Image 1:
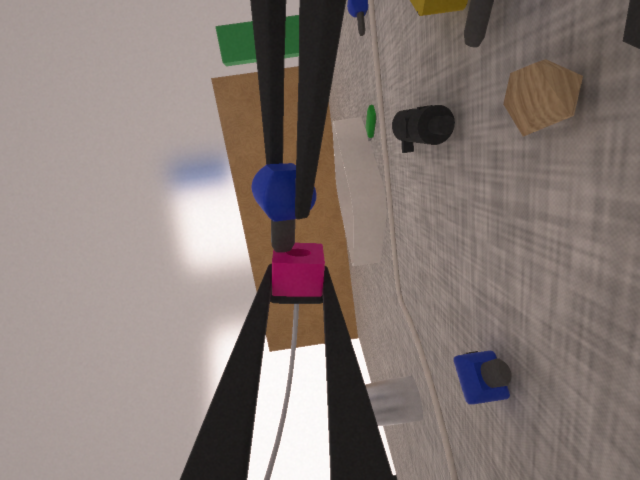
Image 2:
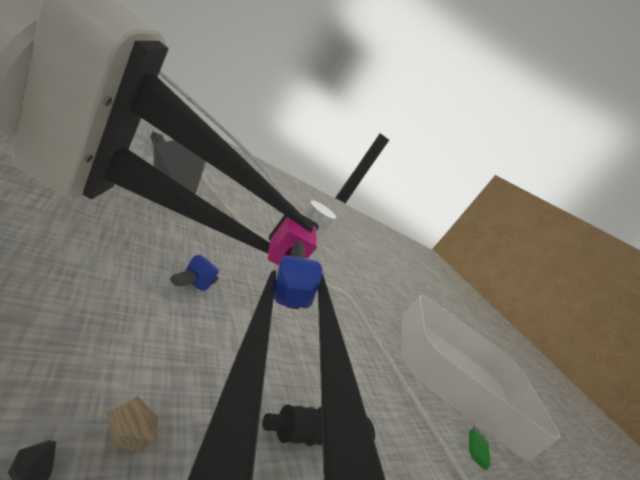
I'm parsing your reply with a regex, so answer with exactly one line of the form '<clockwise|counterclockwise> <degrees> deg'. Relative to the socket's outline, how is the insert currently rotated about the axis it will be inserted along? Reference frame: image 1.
counterclockwise 22 deg
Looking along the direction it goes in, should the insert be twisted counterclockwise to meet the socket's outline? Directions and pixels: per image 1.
No.
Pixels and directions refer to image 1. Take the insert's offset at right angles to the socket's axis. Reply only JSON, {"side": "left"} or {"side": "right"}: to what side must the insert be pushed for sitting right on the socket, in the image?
{"side": "right"}
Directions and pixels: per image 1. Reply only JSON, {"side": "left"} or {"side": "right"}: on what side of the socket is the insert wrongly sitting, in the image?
{"side": "left"}
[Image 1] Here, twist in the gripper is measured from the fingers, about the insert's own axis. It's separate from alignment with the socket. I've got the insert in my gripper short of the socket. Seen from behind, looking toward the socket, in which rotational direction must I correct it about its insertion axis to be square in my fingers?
Counter-clockwise
